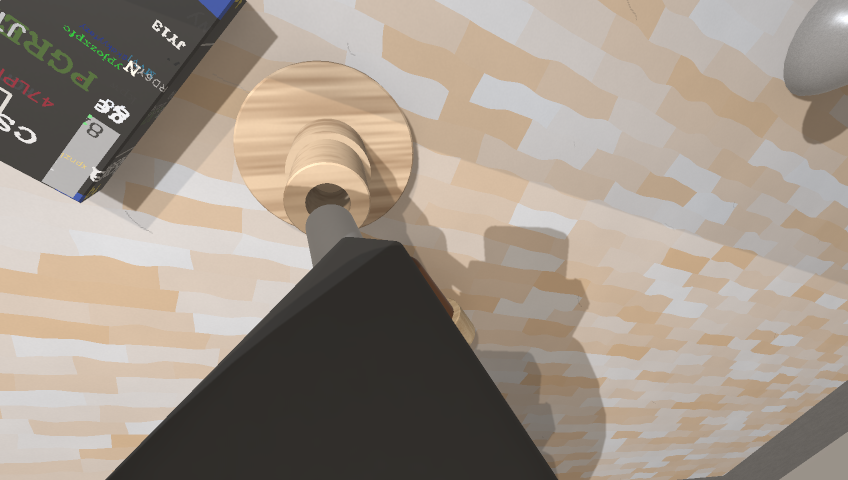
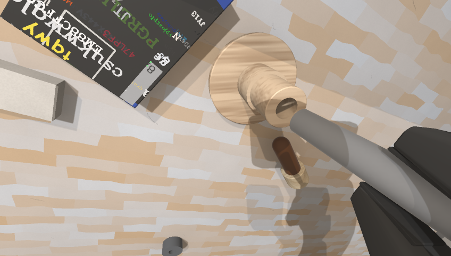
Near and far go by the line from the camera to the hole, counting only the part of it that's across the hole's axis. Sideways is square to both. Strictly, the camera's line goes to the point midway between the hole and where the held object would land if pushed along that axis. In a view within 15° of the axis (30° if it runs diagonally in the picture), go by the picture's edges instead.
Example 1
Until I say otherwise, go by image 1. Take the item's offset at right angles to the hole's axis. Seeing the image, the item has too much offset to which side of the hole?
The right

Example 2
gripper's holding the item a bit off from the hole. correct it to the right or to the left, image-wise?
to the left

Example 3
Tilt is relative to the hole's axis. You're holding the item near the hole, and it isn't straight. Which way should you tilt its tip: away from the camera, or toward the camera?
toward

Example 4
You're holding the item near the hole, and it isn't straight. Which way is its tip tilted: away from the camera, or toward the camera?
away

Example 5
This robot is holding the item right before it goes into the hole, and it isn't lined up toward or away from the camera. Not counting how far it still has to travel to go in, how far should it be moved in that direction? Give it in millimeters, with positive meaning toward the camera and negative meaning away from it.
+1 mm

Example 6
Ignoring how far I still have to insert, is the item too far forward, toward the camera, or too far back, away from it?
It's too far back.

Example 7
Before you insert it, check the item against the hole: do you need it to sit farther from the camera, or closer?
Closer

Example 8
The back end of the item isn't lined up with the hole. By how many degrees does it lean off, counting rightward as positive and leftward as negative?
+8°
